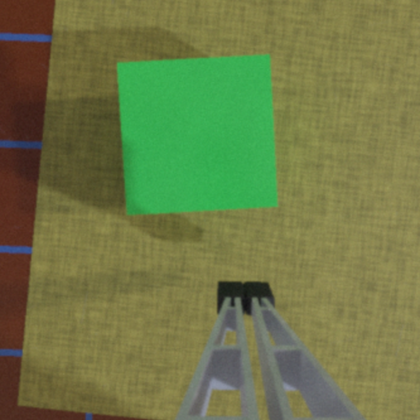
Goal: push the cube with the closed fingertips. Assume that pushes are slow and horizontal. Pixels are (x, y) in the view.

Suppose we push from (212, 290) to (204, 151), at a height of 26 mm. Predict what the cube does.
It slides along with almost no turn.
